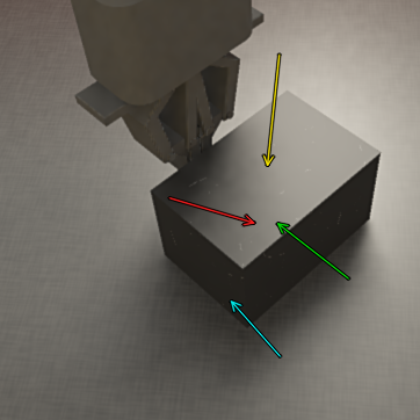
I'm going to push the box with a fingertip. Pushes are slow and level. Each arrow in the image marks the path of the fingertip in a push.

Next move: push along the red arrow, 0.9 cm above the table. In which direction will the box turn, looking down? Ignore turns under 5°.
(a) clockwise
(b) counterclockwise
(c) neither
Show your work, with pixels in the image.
The push goes from [169, 198] to [253, 222].
In the image, it goes mostly right.
The center of mass is at [267, 205]. Projected to the push's height, it's at [268, 227].
The push's line passes through the center of mass.
Pushing right, through the center of mass, slides it with almost no turn.
Answer: c
